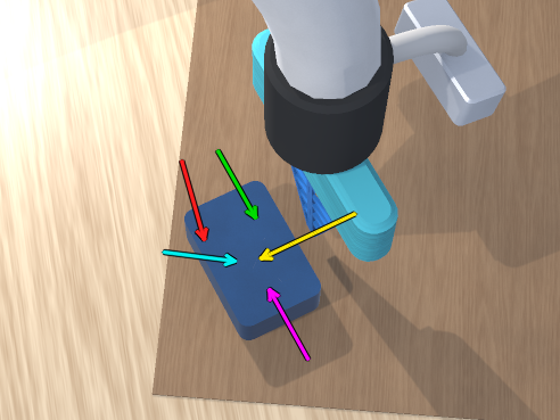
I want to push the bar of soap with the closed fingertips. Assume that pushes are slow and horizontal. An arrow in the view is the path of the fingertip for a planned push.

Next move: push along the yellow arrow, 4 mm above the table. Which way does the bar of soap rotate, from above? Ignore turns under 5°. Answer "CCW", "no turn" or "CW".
no turn
